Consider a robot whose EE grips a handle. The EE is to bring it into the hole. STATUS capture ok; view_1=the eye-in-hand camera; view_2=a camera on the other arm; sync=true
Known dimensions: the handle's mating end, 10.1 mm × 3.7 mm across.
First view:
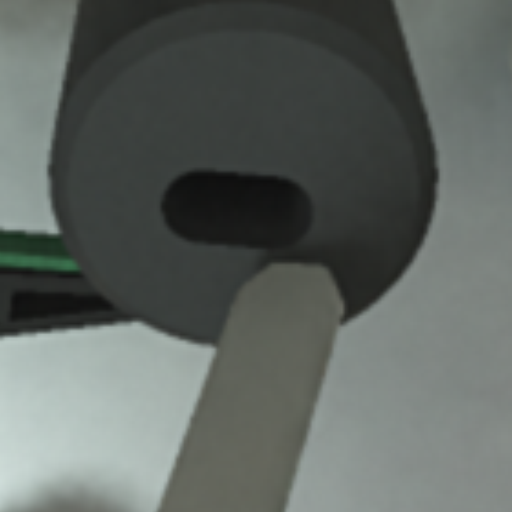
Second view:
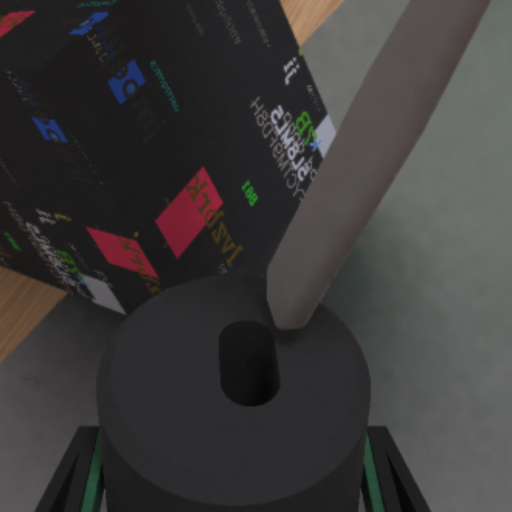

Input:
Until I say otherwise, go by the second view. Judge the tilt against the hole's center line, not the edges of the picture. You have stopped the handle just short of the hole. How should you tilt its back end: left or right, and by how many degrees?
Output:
Left, 16.1°

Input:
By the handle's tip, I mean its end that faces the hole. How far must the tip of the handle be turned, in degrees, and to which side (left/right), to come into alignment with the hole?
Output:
16.1 degrees, right

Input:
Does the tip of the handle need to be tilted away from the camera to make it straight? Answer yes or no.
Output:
no

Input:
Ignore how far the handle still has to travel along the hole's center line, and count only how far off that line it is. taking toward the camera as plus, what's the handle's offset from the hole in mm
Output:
-6.6 mm

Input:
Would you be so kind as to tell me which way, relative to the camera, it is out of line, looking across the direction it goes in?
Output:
Away from the camera

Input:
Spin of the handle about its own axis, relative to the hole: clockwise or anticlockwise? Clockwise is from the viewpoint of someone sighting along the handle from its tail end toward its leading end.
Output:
anticlockwise
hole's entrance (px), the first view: (237, 210)
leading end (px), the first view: (299, 272)
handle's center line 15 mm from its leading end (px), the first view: (260, 389)
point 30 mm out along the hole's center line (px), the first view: (244, 393)
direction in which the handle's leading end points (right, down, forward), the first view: [0.34, -0.55, 0.77]
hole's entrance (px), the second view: (248, 360)
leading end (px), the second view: (278, 310)
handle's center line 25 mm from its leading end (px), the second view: (341, 195)
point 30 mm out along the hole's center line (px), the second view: (252, 170)
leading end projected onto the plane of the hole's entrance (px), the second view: (277, 324)
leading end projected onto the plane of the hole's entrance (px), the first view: (297, 259)

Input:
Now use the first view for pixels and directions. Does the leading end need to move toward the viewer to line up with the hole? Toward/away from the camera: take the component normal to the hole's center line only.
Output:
yes

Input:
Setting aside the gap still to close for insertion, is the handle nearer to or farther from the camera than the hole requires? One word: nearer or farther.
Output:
farther
